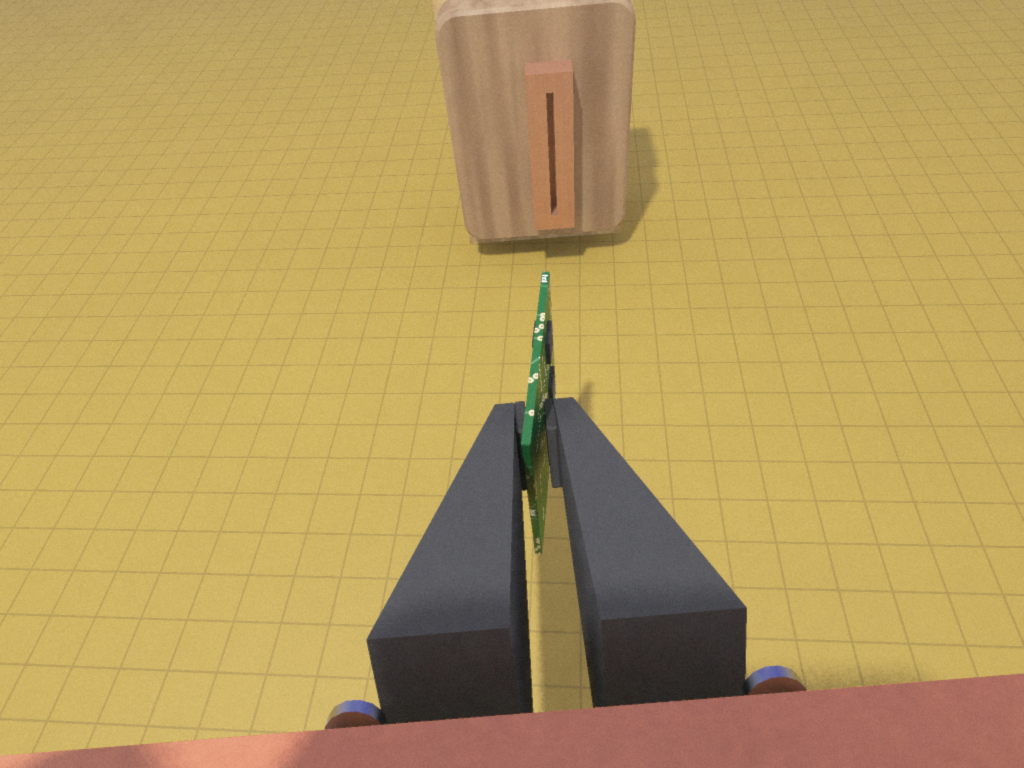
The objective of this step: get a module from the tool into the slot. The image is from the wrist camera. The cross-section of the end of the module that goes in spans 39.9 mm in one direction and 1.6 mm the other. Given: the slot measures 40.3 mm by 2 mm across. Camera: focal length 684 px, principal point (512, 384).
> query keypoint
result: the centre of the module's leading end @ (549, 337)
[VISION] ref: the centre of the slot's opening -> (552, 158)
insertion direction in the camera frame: [-0.02, -0.76, 0.65]
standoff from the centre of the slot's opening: 72.2 mm
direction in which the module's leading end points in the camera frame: [0.11, -0.76, 0.64]
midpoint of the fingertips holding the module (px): (536, 427)
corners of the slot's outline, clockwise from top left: (546, 93), (553, 92), (557, 214), (551, 215)
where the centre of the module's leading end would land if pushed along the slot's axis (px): (536, 165)

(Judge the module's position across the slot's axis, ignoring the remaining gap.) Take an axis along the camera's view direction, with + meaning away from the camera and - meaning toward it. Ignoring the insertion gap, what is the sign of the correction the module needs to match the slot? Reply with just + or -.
-

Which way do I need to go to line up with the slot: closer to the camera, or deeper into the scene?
Closer to the camera.
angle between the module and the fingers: 31 deg

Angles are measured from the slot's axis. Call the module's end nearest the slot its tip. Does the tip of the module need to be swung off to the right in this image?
No.
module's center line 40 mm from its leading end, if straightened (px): (561, 484)
